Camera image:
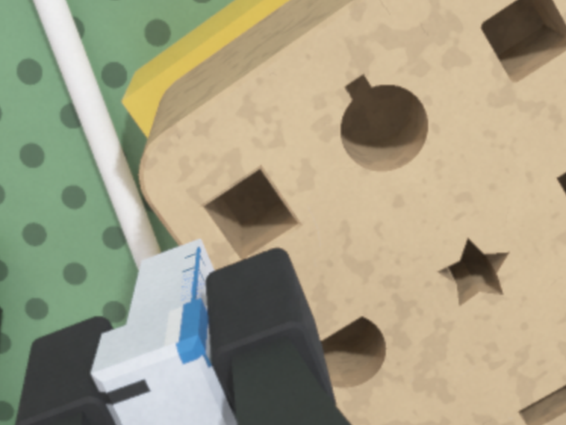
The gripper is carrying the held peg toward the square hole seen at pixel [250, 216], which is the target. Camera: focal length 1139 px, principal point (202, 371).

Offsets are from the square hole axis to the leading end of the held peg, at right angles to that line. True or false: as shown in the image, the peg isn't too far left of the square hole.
False

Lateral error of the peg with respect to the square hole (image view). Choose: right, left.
Left

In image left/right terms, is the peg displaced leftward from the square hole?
Yes

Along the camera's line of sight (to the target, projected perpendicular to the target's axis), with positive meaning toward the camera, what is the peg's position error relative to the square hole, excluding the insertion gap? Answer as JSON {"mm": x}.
{"mm": -6.0}

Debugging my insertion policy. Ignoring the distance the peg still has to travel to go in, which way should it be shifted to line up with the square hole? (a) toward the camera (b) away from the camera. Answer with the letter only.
a

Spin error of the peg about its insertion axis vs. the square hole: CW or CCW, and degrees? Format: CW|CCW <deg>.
CW 13
